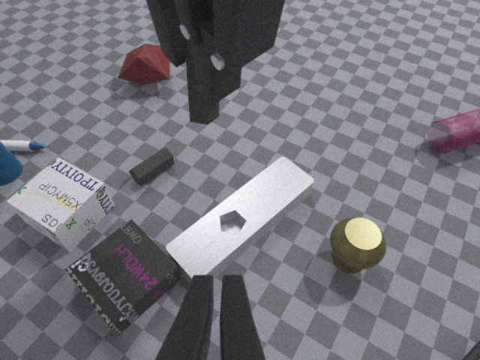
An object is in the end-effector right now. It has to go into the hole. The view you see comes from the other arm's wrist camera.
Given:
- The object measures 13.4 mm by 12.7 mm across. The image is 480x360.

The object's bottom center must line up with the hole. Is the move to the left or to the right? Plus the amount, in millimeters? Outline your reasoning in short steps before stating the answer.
Bottom at x=203, y=117, hole at x=232, y=222
Gap along the axis ≈ 70.1 mm
Pushed straight in, it lands at x=211, y=203
Its miss has a component of 19.9 px to the left
Scale that way ≈ 1.72 px/mm
Offset = 19.9 / 1.72 = 11.6 mm
Answer: right, 11.6 mm
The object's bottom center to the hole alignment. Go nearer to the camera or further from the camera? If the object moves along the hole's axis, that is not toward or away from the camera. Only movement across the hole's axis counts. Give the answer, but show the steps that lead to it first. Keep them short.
Bottom at x=203, y=117, hole at x=232, y=222
Gap along the axis ≈ 70.1 mm
Pushed straight in, it lands at x=211, y=203
Its miss has a component of 19.6 px further from the camera
Scale that way ≈ 1.47 px/mm
Offset = 19.6 / 1.47 = 13.3 mm
Answer: nearer
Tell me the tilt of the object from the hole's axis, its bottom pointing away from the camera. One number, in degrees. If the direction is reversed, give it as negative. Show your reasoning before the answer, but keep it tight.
If it were straight, the object would be seen about 46° from end-on
It's seen about 59° from end-on
Its upper end leans 59 - 46 = 13° further from the camera, so its bottom points nearer to the camera
Answer: -13
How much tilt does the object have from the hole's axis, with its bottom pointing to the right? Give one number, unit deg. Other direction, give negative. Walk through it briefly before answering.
Bottom at x=203, y=117
10 mm back along its center line: x=202, y=96
If it were straight, that would be at x=201, y=99
The difference has a component of 0.9 px to the right
At about 2.39 px/mm, that's 0.9 / 2.39 = 0.4 mm
Its upper end leans asin(0.4 / 10) = 2° that way, so its bottom points to the left
Answer: -2
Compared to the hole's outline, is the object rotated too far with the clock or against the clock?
with
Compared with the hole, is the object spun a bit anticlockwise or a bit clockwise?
clockwise
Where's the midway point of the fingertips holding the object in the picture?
x=200, y=69
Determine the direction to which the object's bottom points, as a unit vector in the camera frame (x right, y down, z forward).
[-0.02, 0.76, 0.65]
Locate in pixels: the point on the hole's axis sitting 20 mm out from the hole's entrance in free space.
x=232, y=203
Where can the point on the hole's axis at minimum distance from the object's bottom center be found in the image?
x=231, y=138
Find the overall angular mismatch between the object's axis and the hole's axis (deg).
13°
